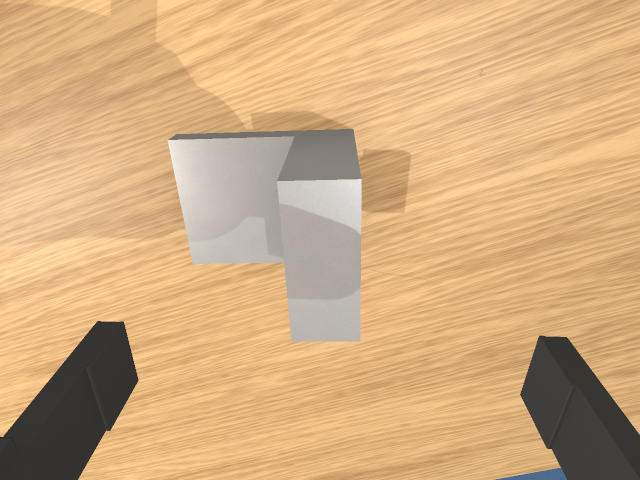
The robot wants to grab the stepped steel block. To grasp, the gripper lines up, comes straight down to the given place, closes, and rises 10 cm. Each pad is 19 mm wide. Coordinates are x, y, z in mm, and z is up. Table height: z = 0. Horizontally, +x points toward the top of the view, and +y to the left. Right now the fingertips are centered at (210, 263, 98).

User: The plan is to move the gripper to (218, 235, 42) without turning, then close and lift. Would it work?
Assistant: Yes.

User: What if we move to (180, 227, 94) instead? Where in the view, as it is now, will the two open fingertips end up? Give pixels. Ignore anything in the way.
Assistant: (282, 424) and (628, 437)

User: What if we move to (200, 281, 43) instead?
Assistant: (153, 269) and (411, 277)
